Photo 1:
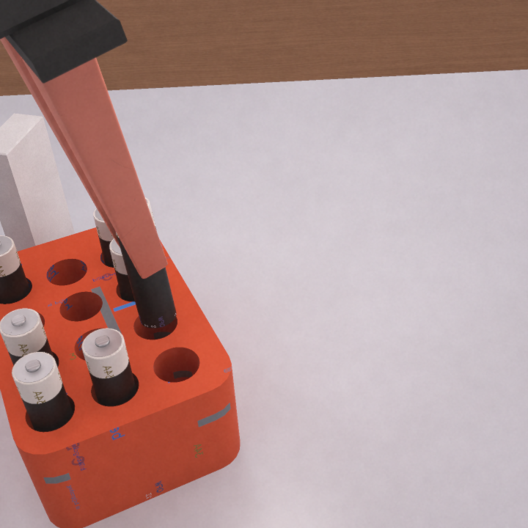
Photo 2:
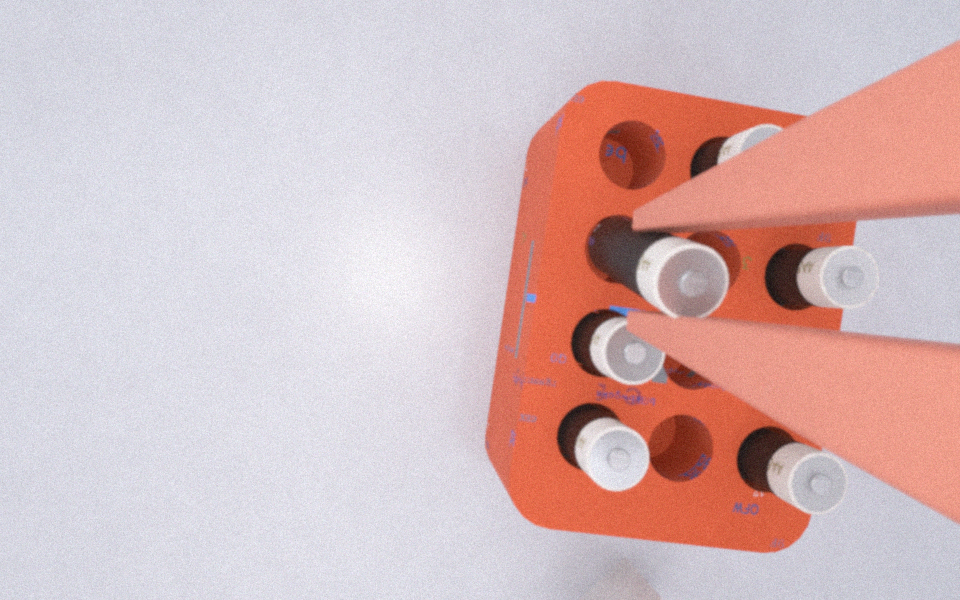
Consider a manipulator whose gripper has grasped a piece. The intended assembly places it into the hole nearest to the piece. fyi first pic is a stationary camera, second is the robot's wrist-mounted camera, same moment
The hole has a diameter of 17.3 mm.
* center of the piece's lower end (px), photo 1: (158, 317)
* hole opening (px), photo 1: (155, 323)
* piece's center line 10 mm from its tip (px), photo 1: (153, 296)
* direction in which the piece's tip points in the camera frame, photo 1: [0.13, 0.84, 0.53]
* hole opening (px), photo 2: (618, 249)
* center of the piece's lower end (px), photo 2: (616, 246)
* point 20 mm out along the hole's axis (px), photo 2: (644, 246)
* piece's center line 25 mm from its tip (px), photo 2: (648, 262)
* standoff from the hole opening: 3 mm
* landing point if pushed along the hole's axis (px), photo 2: (612, 246)
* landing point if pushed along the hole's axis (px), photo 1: (159, 323)
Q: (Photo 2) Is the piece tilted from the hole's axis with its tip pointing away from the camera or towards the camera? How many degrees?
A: 2° away
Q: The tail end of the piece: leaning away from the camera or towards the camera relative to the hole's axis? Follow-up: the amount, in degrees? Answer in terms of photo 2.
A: 2° towards
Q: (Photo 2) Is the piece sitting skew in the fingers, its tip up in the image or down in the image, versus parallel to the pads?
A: up
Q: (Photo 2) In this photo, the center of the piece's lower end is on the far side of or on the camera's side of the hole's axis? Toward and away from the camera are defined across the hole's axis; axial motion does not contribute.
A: camera's side
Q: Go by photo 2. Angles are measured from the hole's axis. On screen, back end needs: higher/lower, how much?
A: Higher, 10°
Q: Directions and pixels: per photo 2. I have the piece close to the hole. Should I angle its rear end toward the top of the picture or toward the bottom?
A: Top
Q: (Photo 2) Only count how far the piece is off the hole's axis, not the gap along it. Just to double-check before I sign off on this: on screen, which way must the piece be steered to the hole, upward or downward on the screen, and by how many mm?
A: Downward, 1 mm
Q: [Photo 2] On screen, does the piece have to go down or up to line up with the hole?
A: Down
